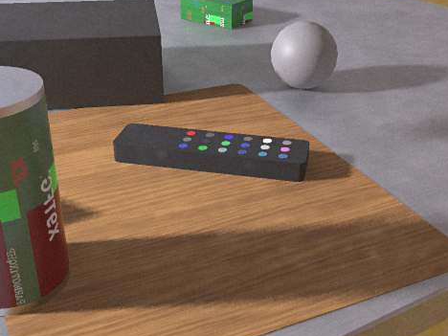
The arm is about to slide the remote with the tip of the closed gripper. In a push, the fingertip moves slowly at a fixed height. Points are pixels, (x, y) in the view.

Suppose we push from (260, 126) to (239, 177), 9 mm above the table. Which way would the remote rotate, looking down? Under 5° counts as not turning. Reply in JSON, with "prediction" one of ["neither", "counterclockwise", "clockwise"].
{"prediction": "clockwise"}
